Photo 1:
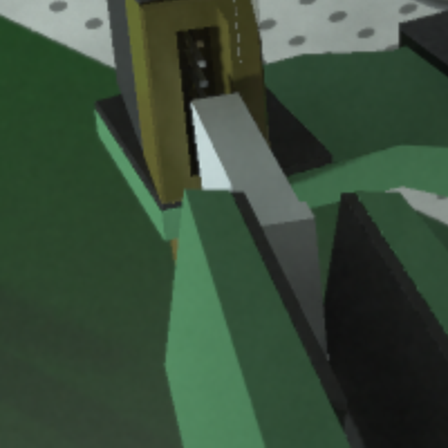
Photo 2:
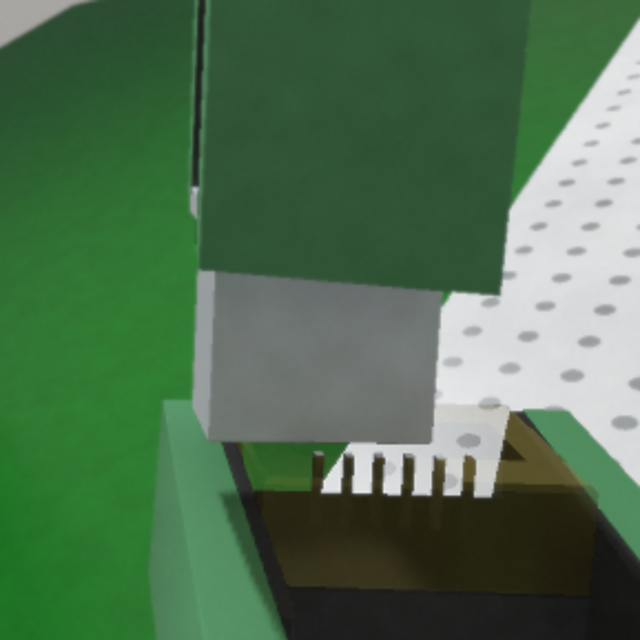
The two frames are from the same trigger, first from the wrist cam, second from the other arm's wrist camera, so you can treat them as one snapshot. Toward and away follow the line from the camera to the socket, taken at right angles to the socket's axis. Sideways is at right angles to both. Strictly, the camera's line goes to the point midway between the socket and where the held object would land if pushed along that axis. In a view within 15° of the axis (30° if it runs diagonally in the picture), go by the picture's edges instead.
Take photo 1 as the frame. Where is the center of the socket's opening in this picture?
(209, 102)

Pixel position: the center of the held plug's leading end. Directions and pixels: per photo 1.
(222, 165)

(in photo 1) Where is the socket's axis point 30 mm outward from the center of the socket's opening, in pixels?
(326, 334)

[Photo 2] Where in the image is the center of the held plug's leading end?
(308, 427)

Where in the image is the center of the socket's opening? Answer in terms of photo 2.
(395, 438)

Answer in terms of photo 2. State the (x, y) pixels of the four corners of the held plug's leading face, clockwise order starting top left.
(192, 410), (402, 413), (432, 446), (208, 443)

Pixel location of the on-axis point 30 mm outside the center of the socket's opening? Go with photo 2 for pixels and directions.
(418, 84)

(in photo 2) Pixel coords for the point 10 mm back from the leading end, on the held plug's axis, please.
(314, 312)

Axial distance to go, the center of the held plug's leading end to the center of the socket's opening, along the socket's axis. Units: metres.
0.001 m

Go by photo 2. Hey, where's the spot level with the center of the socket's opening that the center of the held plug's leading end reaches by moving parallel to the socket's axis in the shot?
(307, 439)

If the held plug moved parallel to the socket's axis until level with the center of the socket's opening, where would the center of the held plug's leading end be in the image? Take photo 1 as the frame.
(219, 158)

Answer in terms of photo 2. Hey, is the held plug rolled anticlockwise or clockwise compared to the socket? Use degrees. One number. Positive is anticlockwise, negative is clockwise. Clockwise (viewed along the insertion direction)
+1

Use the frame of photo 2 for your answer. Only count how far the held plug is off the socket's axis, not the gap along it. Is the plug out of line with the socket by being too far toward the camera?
Yes

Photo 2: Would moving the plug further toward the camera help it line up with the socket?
No

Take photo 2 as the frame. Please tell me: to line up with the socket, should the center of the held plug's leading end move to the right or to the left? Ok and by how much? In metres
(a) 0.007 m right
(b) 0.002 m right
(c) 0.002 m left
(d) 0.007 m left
a

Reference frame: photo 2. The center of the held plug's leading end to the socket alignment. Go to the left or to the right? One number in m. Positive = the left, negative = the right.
-0.007

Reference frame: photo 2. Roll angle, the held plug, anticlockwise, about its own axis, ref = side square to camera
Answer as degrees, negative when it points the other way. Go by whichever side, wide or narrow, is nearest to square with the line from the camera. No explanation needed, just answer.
+22

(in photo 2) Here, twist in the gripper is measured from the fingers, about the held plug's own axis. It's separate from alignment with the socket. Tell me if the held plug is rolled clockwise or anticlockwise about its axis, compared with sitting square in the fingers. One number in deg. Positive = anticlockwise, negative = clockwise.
+12

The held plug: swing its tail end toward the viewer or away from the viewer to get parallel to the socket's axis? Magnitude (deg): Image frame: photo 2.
0°
